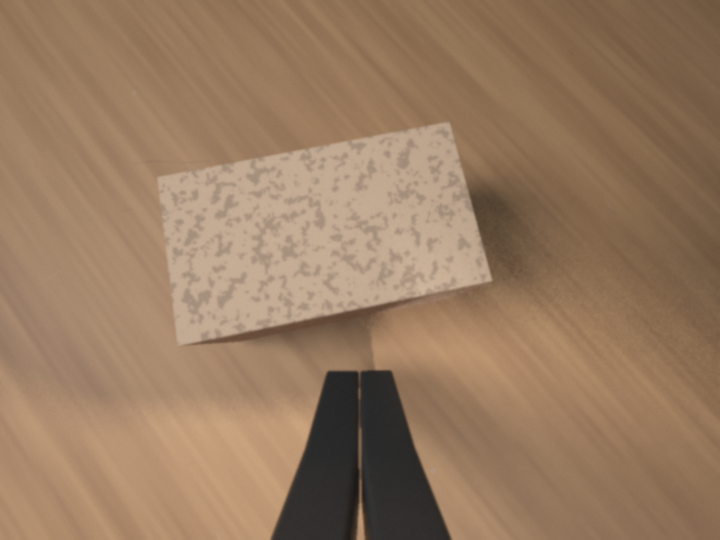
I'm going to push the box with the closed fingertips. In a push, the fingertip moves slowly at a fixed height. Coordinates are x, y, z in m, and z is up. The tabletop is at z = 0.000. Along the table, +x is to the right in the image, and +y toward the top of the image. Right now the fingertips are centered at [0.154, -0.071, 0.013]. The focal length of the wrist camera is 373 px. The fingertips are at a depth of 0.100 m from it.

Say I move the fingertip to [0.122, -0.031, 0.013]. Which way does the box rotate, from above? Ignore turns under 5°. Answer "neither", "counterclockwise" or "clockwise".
clockwise

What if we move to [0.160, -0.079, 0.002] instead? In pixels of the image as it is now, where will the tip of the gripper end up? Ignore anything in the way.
[379, 417]
